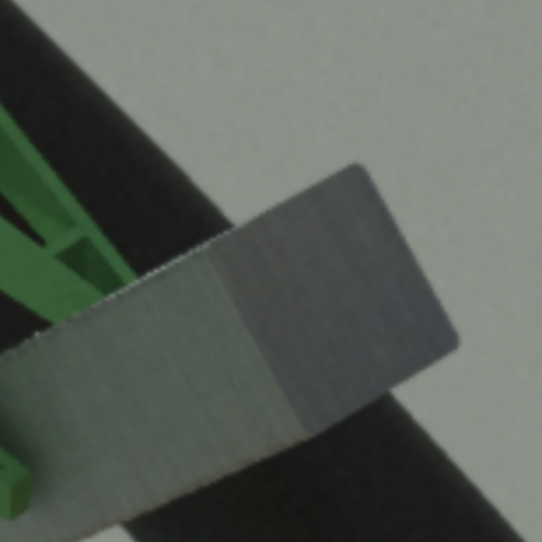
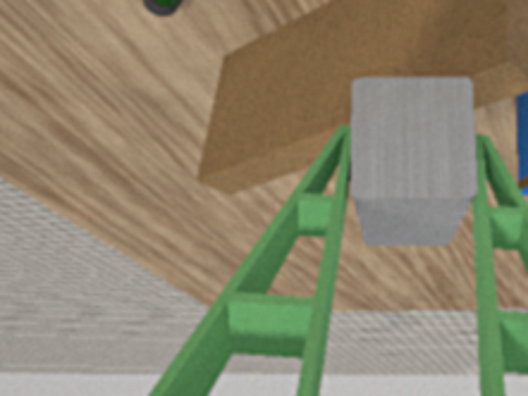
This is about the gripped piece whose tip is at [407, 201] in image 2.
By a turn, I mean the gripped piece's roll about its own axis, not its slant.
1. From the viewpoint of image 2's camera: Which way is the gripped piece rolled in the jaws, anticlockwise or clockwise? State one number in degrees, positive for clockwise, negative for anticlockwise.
-4

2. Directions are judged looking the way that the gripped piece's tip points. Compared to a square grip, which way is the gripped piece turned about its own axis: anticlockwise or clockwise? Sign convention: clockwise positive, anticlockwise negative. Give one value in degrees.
-4
